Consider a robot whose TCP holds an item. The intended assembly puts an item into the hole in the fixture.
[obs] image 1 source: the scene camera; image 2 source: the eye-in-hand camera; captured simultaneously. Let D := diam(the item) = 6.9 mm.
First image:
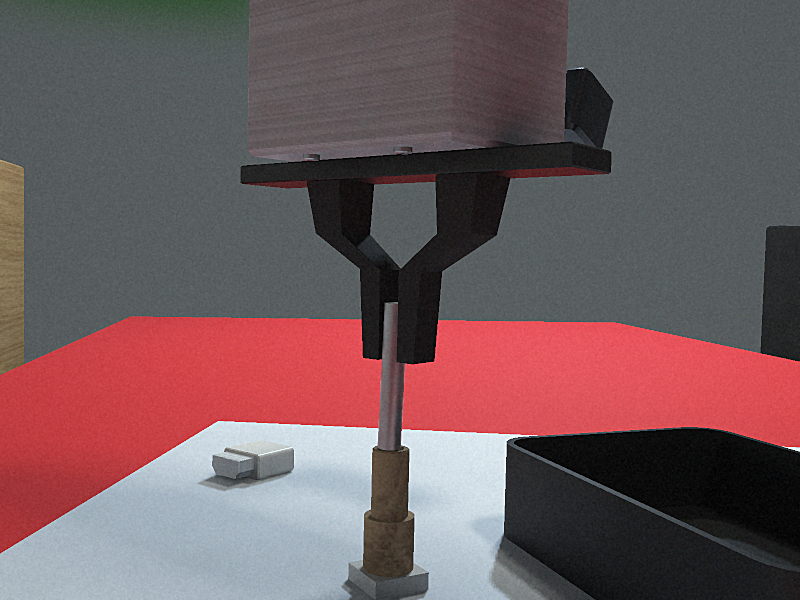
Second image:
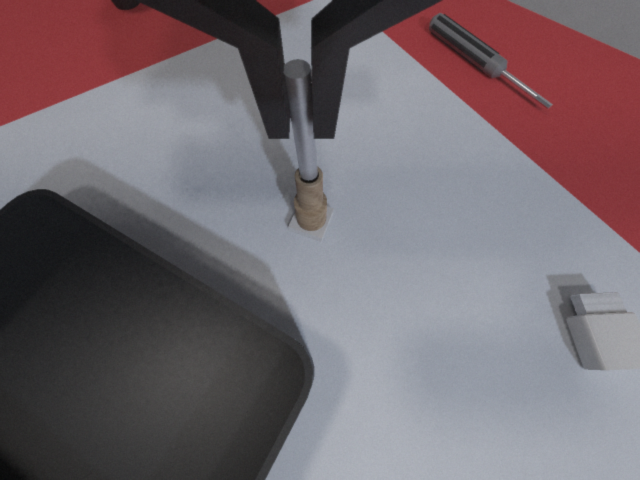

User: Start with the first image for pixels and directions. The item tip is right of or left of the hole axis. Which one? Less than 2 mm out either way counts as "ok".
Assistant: ok

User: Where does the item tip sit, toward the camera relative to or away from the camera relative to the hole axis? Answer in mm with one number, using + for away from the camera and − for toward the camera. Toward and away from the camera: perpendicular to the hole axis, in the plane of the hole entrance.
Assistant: -1
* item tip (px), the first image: (389, 447)
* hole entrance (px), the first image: (390, 448)
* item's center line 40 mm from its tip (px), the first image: (396, 312)
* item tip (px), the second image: (308, 172)
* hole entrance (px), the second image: (308, 174)
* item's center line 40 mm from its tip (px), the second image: (297, 79)
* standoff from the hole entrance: 0 mm
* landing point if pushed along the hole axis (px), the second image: (308, 173)
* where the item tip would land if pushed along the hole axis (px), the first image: (389, 448)

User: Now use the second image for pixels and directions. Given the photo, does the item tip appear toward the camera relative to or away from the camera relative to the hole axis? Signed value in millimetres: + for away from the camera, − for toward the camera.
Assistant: 1
